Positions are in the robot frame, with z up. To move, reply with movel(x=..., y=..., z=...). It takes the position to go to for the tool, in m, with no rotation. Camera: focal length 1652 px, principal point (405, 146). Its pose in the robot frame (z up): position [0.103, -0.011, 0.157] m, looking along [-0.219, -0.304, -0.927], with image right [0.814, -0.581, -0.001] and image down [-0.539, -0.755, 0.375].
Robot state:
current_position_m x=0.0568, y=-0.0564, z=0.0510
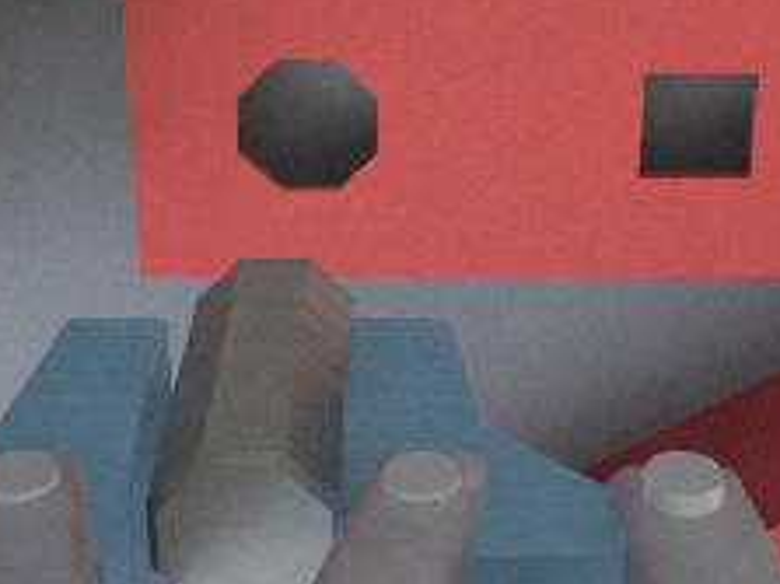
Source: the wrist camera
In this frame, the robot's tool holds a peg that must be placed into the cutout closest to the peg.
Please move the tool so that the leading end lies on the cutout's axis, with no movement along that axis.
movel(x=0.0573, y=-0.0557, z=0.0510)
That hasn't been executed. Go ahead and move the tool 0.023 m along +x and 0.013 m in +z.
movel(x=0.0798, y=-0.0564, z=0.0640)
